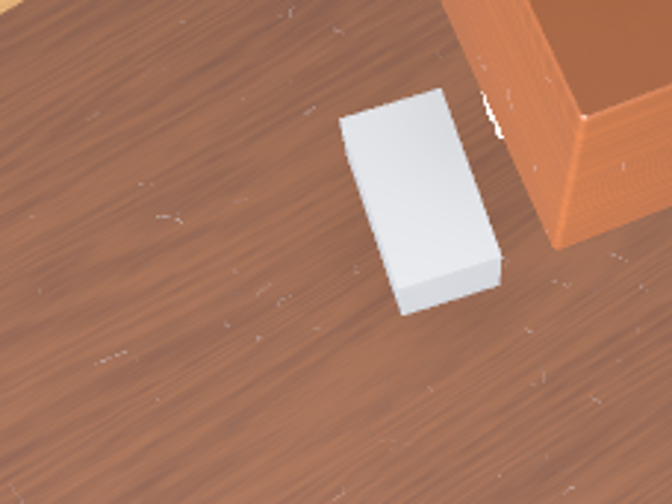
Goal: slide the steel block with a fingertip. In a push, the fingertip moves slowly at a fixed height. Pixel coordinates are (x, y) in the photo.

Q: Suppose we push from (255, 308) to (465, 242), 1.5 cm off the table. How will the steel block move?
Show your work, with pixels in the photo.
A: In the photo, it goes mostly right.
The center of mass is at (421, 203). Projected to the push's height, it's at (420, 198).
The push's line passes below the center of mass.
Pushing right, below the center of mass, turns it counterclockwise.
Answer: It slides, and turns counterclockwise by about 40° (seen from above).
